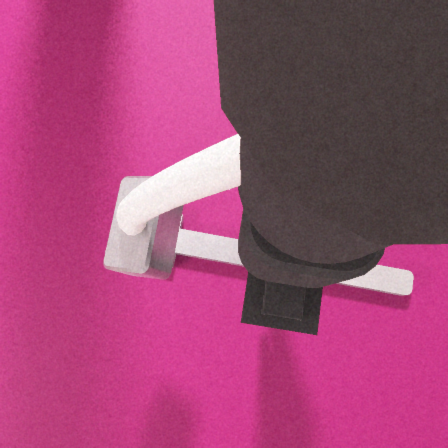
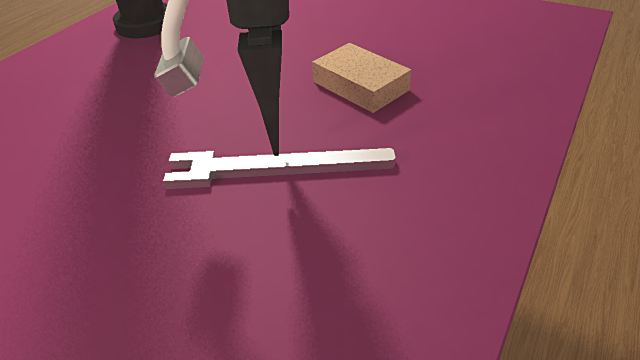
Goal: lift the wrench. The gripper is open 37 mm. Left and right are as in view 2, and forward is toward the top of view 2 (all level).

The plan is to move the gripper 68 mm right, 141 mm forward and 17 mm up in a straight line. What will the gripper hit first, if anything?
Nothing
